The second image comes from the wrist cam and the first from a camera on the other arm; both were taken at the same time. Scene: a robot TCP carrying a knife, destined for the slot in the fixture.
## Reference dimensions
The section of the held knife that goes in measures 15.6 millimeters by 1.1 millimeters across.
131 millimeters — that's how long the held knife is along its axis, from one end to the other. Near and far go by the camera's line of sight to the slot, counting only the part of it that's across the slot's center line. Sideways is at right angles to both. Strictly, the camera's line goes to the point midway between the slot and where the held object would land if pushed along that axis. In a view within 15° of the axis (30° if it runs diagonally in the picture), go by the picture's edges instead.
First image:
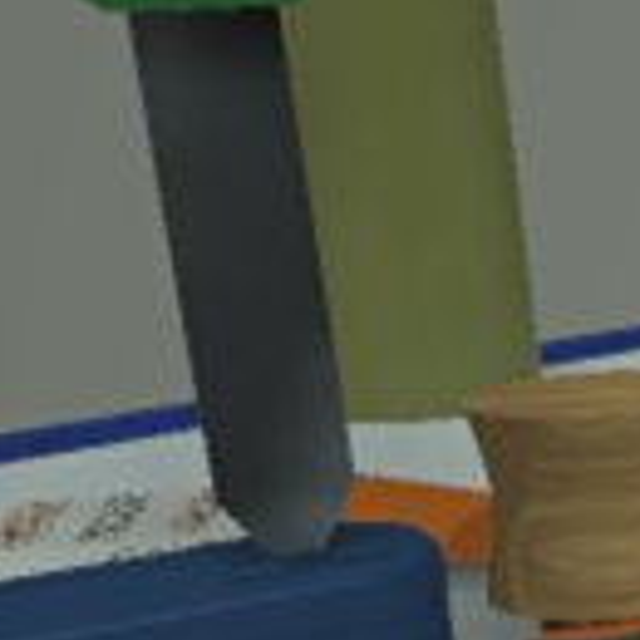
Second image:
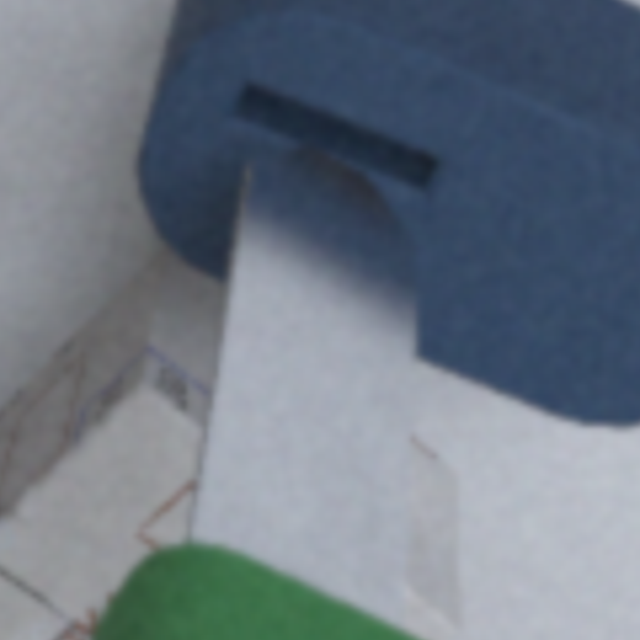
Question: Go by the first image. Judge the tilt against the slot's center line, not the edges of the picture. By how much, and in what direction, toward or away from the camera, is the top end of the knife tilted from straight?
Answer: 3° away from the camera
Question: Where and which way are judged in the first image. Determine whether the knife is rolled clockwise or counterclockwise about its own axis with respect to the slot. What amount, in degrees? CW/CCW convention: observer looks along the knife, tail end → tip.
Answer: 7° clockwise
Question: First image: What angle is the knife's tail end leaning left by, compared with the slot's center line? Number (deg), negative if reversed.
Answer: 1
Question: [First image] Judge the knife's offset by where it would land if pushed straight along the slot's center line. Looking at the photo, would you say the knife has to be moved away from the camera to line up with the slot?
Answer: No
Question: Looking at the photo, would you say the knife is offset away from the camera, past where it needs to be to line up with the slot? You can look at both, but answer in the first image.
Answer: Yes
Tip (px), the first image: (297, 553)
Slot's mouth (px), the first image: (308, 562)
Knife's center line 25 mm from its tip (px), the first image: (261, 348)
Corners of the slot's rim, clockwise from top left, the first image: (223, 574), (382, 545), (390, 551), (230, 581)
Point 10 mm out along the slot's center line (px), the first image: (295, 482)
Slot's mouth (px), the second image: (336, 140)
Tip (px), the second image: (337, 162)
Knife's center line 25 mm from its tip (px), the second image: (323, 312)
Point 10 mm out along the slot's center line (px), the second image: (333, 189)
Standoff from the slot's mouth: 1.0 mm
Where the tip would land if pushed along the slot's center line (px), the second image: (337, 157)
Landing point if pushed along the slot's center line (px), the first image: (298, 561)
